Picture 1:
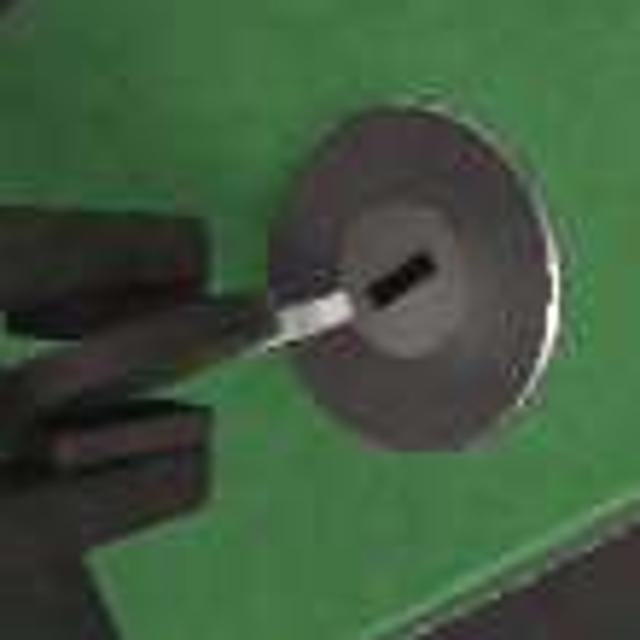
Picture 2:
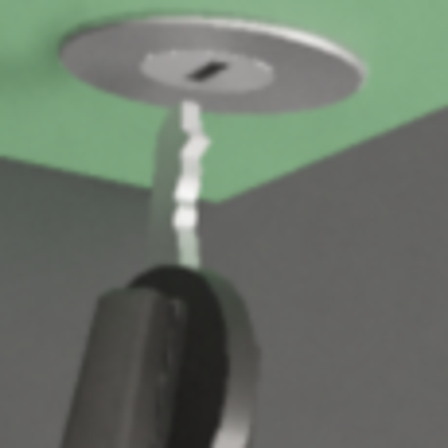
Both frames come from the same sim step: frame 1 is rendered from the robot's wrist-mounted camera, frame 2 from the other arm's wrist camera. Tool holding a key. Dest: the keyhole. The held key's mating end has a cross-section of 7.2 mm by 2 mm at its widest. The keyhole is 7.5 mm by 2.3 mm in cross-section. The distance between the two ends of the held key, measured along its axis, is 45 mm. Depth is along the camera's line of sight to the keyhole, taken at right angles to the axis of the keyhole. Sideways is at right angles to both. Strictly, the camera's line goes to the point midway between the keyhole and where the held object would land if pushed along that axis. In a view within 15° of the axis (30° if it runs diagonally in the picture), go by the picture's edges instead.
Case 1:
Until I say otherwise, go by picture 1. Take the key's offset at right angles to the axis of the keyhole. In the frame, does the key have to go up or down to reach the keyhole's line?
It has to go up in the frame.
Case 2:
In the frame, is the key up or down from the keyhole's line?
It's down from the line in the frame.
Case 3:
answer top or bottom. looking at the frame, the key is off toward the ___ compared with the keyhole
bottom
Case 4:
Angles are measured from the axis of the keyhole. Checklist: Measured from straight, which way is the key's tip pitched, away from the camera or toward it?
The tip is pitched 2° away from the camera.
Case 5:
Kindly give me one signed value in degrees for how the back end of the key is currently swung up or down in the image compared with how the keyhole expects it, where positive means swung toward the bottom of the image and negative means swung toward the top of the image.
+3°
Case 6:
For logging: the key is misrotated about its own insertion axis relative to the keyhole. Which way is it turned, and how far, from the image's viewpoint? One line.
clockwise 9 degrees
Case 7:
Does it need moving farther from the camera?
No.
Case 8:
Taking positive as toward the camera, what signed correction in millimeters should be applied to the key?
+4.1 mm
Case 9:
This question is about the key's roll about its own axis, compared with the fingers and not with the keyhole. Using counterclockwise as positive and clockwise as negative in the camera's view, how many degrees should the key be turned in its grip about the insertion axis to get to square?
-24°
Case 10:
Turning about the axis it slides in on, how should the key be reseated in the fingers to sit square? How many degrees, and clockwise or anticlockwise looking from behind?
24 degrees clockwise
